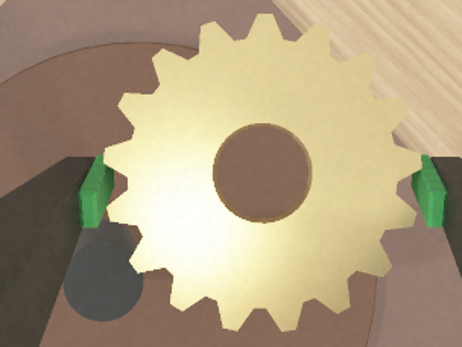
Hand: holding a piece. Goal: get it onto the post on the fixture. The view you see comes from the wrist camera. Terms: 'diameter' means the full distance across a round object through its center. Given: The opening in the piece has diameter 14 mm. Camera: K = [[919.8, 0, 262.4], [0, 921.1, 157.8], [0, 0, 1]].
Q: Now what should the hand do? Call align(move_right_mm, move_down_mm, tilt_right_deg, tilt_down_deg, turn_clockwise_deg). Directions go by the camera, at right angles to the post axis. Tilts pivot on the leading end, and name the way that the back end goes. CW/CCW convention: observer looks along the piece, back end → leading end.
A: align(-23.8, 17.1, 9, 1, 0)
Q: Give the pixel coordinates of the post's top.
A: x=103, y=281
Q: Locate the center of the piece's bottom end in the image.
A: x=262, y=172
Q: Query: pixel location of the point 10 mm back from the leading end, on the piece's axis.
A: x=262, y=173
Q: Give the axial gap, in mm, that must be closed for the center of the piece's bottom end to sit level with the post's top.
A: Hard to tell when looking along the axis: about 4 to 20 mm. A side view would help.
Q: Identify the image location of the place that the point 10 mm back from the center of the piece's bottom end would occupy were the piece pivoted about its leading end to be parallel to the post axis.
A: x=274, y=174
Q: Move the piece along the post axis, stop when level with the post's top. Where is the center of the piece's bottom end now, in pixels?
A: x=255, y=171
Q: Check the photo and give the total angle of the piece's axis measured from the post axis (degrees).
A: 9°
